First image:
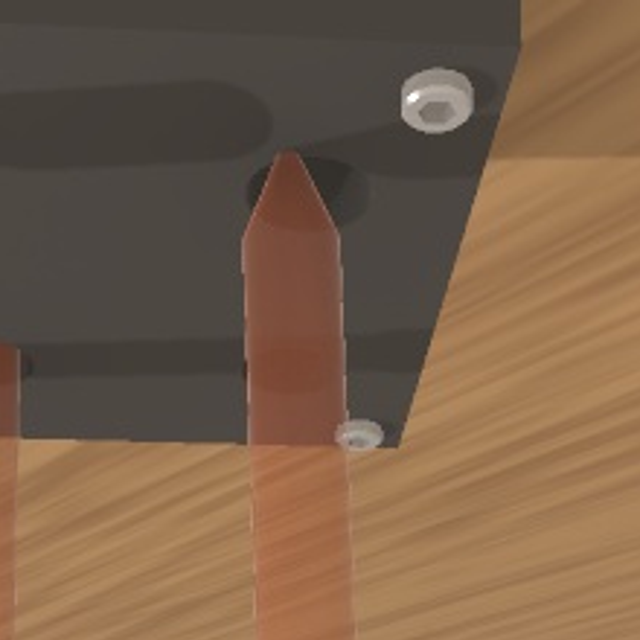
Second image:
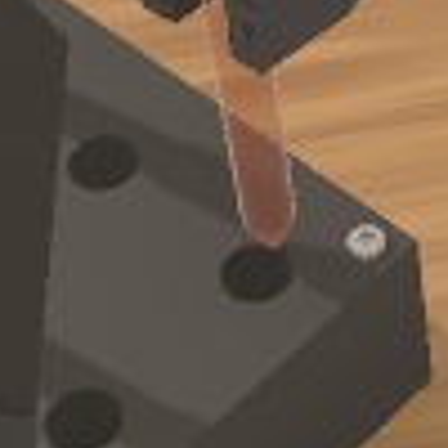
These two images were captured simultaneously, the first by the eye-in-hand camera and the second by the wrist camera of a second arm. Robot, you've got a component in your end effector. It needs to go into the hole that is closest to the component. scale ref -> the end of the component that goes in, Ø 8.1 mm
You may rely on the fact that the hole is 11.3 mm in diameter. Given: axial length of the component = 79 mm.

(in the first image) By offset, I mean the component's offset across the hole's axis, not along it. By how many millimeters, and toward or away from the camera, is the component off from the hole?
6 mm toward the camera.

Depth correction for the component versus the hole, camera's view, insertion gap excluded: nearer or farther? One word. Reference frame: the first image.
farther

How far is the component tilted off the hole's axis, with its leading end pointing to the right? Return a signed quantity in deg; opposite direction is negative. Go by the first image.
-2

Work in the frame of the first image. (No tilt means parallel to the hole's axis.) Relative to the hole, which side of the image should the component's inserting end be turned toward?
Right

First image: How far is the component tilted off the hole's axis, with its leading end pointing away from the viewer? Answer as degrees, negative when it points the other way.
-1

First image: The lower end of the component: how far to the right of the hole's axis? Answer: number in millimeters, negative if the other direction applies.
-2

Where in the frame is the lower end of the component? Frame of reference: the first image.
(288, 158)

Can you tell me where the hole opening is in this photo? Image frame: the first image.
(309, 195)

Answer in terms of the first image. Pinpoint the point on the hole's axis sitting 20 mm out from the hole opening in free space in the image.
(309, 415)

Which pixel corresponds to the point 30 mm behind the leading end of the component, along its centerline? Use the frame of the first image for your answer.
(301, 507)

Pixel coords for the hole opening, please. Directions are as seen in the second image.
(256, 272)

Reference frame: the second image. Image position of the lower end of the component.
(273, 242)

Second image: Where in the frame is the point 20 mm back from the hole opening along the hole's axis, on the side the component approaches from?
(239, 190)

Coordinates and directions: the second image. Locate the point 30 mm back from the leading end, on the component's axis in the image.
(252, 120)

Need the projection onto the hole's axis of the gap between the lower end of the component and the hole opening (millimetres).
0 mm

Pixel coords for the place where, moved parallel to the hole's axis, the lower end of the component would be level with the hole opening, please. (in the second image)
(273, 243)

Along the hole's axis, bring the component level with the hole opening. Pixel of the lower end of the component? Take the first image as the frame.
(288, 156)
